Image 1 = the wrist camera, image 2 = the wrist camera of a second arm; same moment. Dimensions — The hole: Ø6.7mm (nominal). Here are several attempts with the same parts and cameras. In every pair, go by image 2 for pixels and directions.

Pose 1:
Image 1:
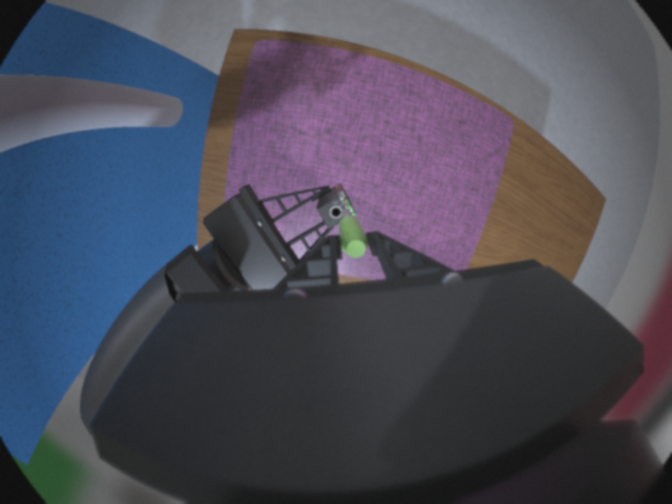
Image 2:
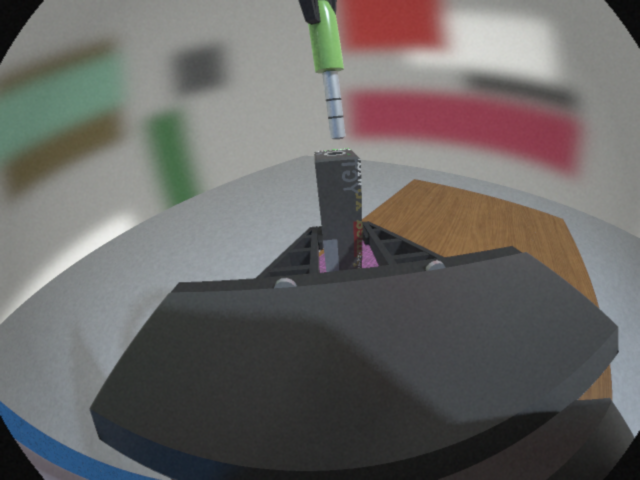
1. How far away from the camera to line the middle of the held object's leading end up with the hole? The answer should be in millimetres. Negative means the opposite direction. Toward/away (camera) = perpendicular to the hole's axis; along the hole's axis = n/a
-6
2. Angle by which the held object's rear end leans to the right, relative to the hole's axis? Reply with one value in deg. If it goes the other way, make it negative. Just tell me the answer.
-2
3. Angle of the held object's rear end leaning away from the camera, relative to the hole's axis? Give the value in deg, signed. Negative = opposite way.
1
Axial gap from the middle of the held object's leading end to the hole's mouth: 5 mm

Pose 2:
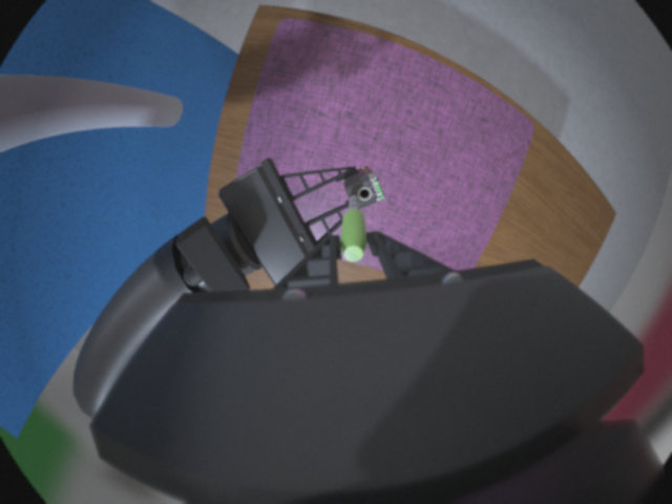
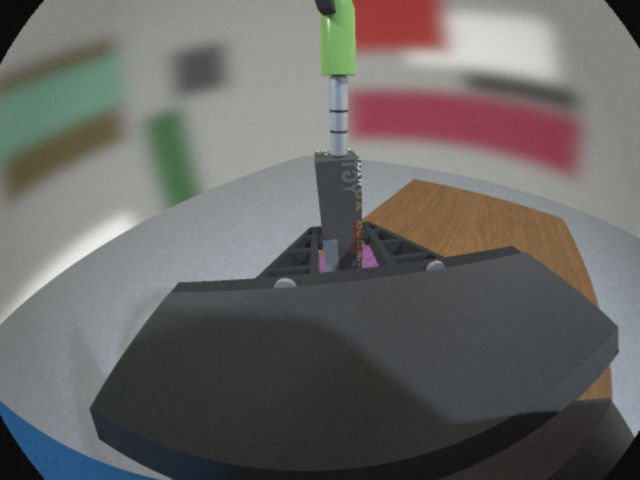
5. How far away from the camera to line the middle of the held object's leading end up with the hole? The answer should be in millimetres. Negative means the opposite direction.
7
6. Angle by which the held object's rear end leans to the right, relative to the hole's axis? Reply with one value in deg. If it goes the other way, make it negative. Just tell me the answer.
4
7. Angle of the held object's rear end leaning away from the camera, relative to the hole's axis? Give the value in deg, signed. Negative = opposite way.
-5
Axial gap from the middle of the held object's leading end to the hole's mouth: 0 mm

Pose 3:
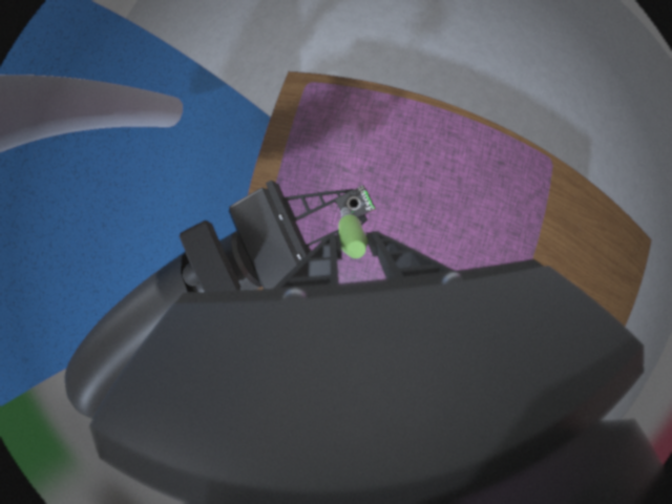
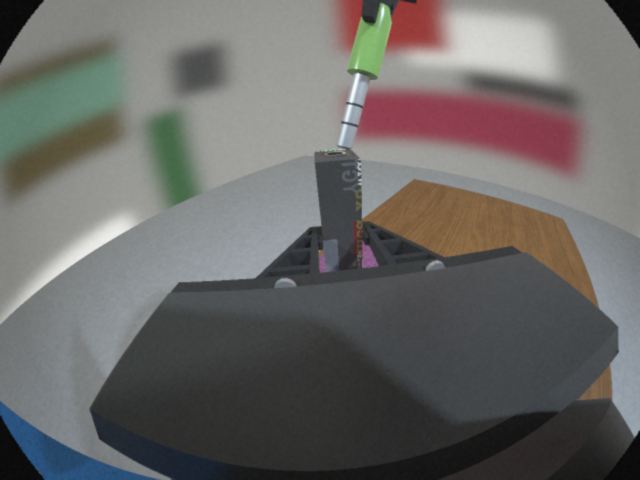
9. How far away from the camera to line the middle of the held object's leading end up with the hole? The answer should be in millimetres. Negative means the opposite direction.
7
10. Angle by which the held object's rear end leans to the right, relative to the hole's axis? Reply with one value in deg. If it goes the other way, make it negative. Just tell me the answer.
18
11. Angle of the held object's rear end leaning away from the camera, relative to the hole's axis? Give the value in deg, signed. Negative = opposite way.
7
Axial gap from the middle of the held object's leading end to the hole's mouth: 3 mm

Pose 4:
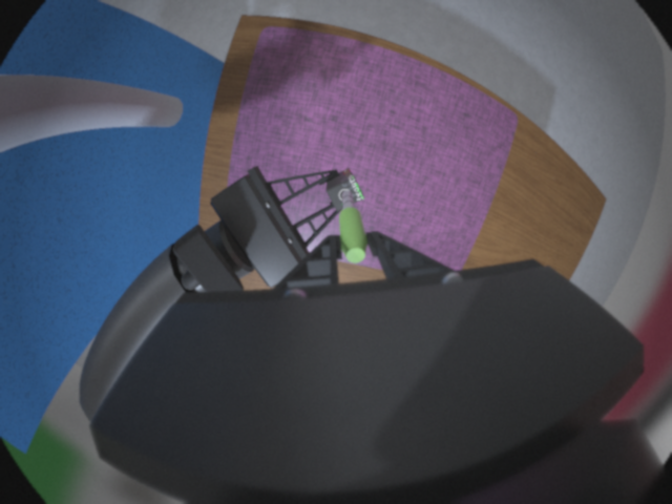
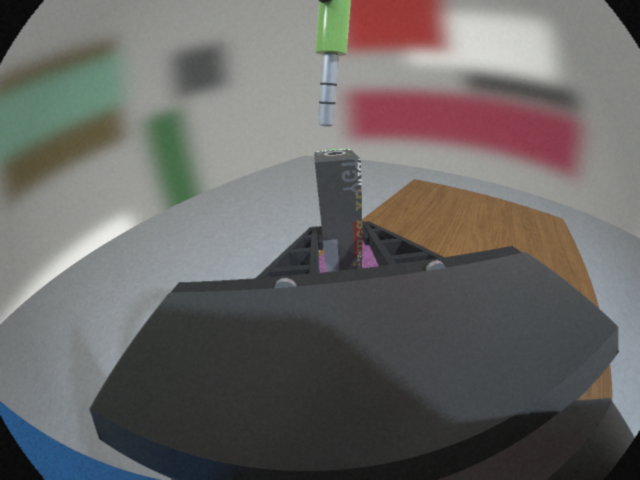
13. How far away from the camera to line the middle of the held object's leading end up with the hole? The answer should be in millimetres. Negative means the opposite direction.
-2
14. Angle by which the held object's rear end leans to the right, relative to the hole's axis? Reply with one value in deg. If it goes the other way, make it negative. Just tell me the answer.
9
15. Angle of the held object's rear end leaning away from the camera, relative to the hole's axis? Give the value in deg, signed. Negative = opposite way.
-4
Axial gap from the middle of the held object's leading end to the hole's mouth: 12 mm
